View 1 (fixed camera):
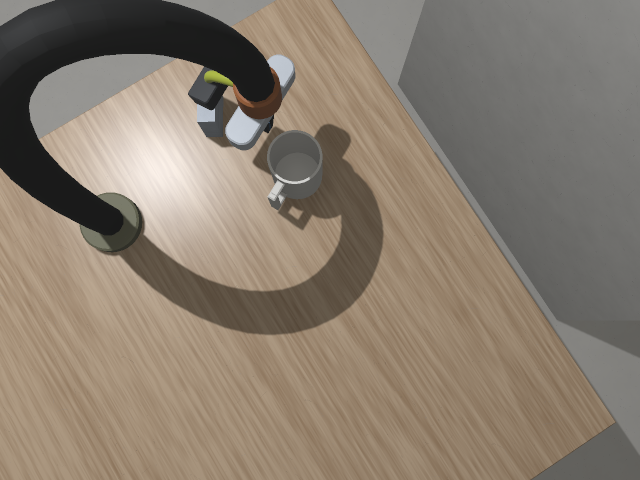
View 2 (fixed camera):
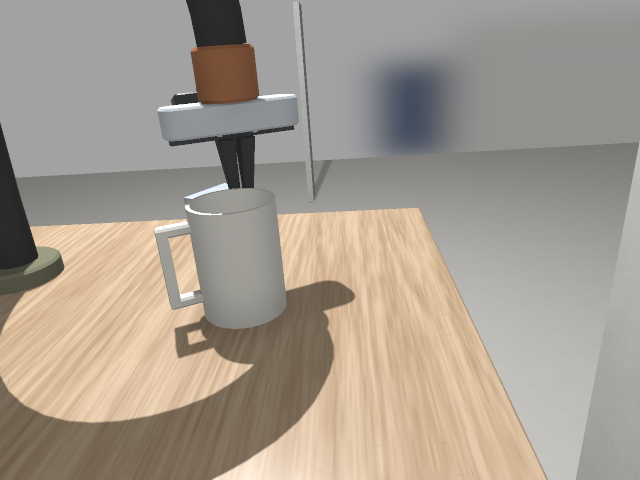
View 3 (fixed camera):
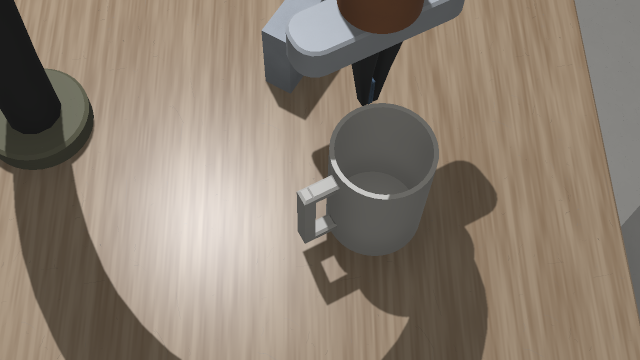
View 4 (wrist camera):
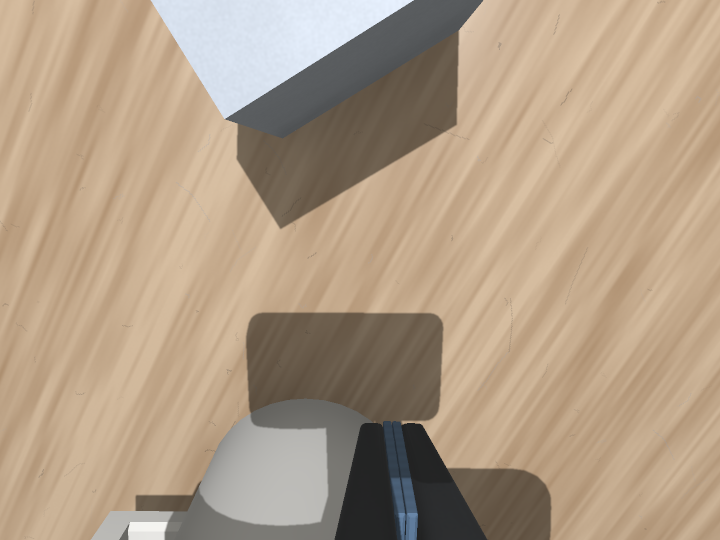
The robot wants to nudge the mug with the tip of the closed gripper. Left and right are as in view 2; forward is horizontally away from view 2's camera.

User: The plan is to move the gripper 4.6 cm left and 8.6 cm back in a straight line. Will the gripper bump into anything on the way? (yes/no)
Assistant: yes
